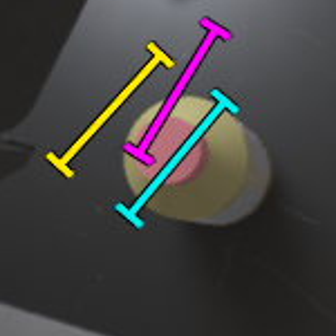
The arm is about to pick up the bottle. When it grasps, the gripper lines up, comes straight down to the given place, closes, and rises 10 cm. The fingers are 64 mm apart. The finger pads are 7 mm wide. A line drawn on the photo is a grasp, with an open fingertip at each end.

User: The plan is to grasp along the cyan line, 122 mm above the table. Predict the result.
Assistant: It's held firmly, and lifts cleanly.
